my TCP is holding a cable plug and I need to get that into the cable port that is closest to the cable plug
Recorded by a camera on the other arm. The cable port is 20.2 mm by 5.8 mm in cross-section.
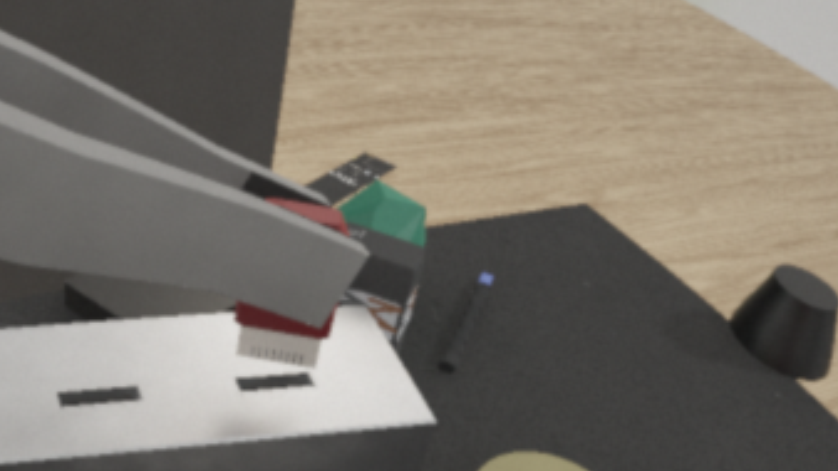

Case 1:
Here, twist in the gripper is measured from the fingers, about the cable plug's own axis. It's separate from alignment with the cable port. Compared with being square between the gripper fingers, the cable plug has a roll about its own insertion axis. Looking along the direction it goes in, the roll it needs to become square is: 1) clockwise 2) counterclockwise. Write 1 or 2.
2
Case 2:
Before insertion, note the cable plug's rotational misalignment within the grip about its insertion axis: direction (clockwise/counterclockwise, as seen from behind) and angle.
Clockwise, 22°
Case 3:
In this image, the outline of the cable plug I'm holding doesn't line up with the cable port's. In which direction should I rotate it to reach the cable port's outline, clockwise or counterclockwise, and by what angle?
Counterclockwise, 22°.
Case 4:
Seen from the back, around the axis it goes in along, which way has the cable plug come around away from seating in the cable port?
Clockwise
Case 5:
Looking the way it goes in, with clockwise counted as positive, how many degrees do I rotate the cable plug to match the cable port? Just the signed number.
-22
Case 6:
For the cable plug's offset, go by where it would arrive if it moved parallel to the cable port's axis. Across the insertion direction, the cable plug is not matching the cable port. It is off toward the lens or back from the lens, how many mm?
Toward the lens, 2.7 mm.
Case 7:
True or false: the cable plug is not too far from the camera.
True
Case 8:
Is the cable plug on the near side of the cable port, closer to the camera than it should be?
Yes
